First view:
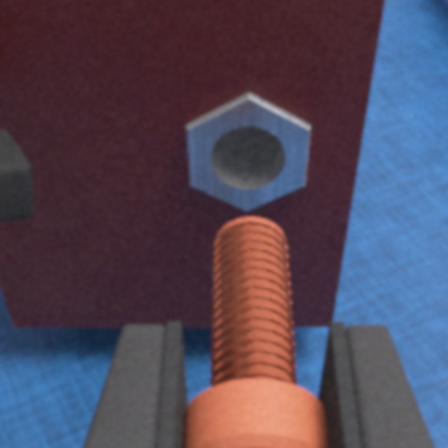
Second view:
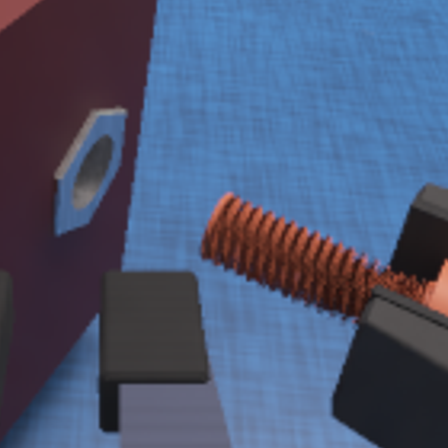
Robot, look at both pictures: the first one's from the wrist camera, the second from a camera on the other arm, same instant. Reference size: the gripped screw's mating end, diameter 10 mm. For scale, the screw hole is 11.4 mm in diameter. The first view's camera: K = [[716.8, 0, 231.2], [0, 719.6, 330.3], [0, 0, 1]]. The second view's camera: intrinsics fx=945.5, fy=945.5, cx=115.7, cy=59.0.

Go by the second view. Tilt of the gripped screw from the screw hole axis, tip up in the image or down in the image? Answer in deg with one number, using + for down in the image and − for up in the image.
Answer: 0.0
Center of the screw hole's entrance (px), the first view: [248, 159]
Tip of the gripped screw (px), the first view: [250, 243]
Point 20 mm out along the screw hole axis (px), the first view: [250, 250]
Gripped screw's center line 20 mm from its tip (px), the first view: [252, 361]
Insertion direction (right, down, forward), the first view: [0.00, -0.76, 0.65]
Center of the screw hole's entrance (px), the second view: [92, 172]
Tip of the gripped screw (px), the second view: [214, 225]
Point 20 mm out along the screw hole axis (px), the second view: [221, 230]
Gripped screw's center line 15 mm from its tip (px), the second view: [320, 273]
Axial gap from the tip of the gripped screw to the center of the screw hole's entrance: 19.0 mm
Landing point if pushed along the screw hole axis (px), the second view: [93, 170]
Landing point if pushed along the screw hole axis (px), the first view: [247, 157]
